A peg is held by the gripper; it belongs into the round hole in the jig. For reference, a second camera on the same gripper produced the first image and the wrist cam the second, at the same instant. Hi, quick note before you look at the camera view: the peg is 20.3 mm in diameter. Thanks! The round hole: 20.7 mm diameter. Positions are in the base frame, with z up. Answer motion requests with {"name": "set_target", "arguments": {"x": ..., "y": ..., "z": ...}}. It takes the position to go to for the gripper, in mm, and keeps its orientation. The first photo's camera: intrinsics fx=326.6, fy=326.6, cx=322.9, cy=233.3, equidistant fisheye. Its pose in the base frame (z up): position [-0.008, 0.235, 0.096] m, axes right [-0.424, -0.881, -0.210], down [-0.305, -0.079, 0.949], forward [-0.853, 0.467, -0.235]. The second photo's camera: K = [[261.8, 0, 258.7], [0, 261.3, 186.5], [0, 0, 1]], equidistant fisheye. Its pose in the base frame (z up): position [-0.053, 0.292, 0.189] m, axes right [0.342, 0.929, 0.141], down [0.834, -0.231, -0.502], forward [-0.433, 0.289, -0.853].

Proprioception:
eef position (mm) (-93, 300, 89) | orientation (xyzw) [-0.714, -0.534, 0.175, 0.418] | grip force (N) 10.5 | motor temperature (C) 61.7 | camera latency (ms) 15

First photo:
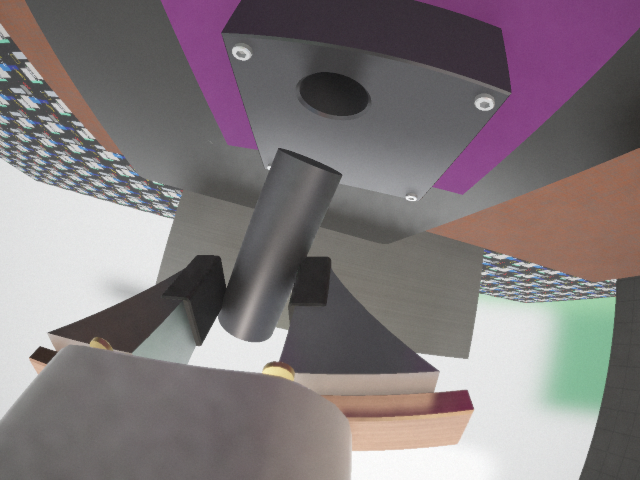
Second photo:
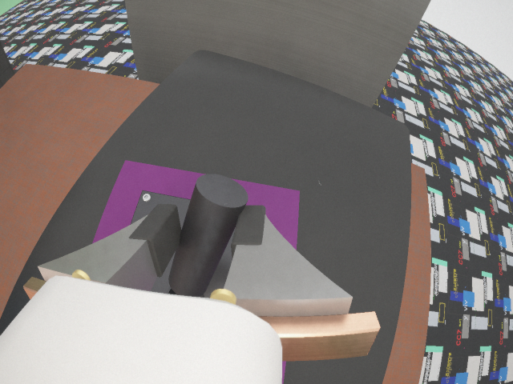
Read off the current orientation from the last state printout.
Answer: [-0.714, -0.534, 0.175, 0.418]
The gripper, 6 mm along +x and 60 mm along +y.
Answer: {"name": "set_target", "arguments": {"x": -87, "y": 360, "z": 89}}
